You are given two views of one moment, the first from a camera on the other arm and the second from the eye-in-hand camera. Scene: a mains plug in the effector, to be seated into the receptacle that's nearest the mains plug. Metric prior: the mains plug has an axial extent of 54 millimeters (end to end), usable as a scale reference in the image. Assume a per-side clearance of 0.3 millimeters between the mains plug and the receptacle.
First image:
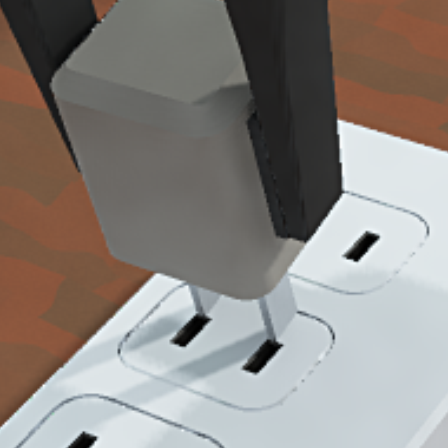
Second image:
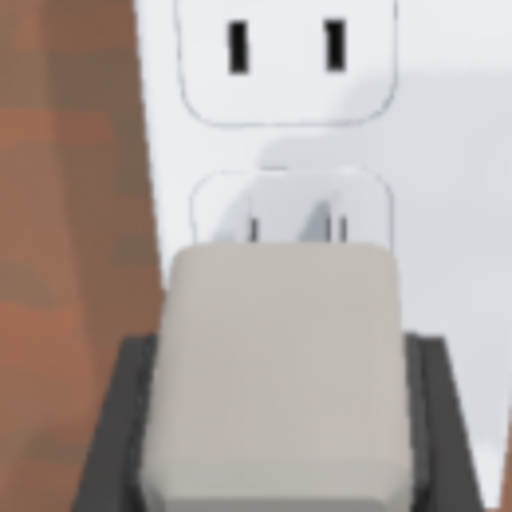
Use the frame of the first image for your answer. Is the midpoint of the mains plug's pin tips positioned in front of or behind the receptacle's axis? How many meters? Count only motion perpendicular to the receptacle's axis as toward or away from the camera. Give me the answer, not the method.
Behind, 0.0052 m

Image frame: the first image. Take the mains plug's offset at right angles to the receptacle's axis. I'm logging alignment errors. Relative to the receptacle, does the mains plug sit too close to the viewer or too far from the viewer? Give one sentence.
It sits too far from the viewer.
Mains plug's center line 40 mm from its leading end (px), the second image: (281, 437)
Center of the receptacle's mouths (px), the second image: (292, 240)
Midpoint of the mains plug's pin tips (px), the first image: (247, 314)
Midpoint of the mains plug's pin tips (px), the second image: (290, 205)

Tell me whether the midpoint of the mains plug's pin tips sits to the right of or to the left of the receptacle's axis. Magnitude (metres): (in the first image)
Right, 0.0036 m

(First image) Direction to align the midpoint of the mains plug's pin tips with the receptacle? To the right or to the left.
Left
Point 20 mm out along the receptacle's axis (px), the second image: (292, 323)
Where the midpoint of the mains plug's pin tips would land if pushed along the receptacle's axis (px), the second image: (290, 202)

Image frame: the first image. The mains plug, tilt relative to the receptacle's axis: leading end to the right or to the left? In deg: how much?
Right, 8°

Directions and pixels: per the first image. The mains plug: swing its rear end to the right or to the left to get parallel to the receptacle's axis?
Right
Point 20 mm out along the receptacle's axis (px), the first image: (216, 236)

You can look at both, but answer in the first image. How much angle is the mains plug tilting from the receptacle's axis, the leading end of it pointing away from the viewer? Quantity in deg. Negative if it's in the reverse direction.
8

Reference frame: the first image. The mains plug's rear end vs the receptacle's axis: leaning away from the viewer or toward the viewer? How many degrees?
Toward, 8°
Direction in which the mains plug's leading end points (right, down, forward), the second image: [-0.01, -0.67, 0.74]
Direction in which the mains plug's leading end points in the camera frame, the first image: [0.18, 0.61, 0.77]
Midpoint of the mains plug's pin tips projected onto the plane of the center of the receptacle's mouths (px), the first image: (248, 318)
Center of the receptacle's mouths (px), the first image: (226, 343)

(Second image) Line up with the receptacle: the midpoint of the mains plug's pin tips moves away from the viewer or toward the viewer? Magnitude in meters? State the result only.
Away, 0.0063 m
